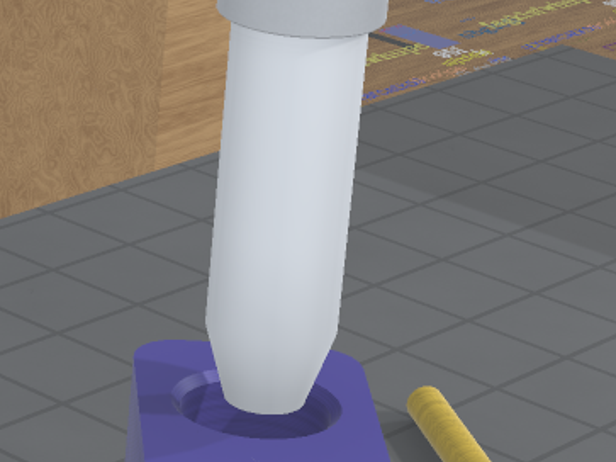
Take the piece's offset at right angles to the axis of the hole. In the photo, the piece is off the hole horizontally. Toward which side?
The right side
